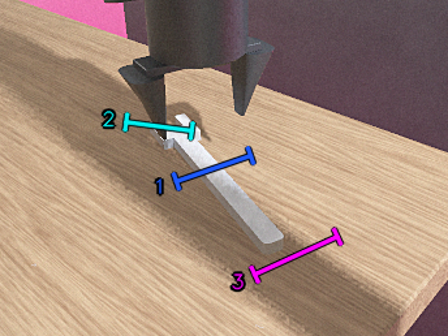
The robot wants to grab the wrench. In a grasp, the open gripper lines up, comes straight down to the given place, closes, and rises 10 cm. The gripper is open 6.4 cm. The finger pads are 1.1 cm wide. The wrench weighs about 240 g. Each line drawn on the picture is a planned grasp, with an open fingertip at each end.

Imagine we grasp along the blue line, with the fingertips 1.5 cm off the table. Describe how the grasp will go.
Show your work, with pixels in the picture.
Open fingertips: (176, 181) and (250, 155)
Way in: clear.
Between the pads: nothing. They close 0.5 cm short of it.
Answer: The fingers miss it, and close on air.
